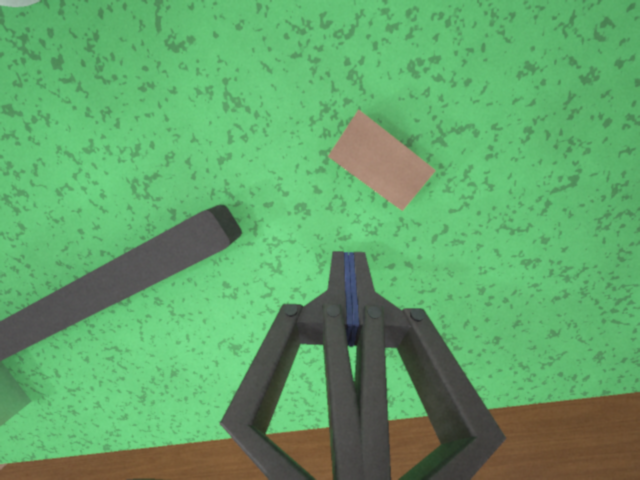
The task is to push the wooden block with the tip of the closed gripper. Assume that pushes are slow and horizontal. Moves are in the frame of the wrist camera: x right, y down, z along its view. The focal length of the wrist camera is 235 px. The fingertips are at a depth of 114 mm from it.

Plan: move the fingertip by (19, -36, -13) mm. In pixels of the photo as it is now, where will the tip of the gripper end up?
(393, 185)

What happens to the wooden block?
It slides, and turns counterclockwise by about 35° (seen from above).

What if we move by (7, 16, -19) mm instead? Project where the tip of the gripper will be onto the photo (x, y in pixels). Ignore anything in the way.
(369, 310)
